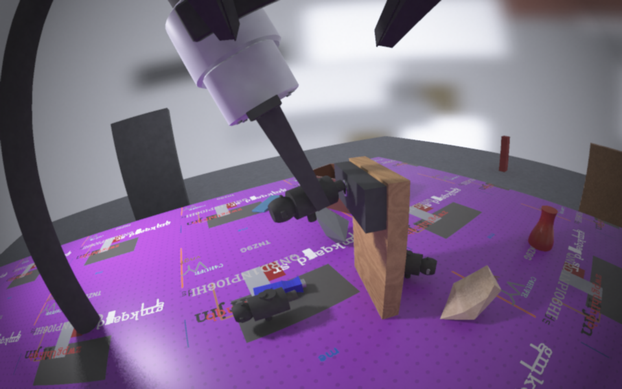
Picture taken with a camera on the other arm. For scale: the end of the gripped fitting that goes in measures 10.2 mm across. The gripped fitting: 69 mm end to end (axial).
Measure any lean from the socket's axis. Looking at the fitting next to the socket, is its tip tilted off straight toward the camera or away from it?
Its tip is tilted off away from the camera.
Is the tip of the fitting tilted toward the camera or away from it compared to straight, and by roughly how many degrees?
Away from the camera, 15°
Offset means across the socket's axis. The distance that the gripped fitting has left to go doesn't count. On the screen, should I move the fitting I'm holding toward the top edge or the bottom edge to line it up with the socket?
bottom
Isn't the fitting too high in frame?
Yes
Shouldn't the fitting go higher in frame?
No
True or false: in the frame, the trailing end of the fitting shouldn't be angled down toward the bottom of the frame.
True
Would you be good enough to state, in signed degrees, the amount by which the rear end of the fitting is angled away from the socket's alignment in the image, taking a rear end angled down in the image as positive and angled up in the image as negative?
+12°
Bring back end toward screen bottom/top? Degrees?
Toward screen top, 12°
